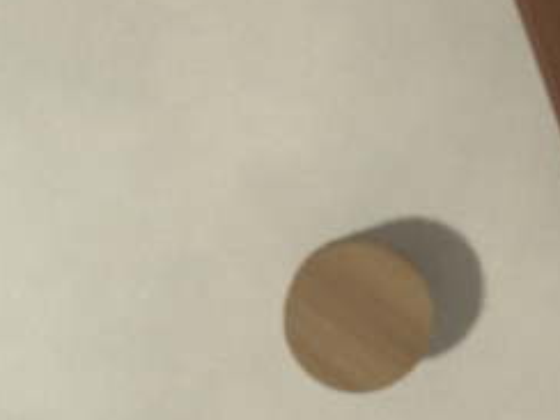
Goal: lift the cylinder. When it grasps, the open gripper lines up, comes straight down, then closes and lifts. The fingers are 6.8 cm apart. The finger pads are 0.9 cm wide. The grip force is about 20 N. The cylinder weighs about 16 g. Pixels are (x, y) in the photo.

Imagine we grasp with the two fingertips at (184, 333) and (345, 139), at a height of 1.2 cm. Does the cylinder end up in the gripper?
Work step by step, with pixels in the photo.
Way in: clear.
Between the pads: nothing. They close 0.8 cm to the side of it.
Answer: No
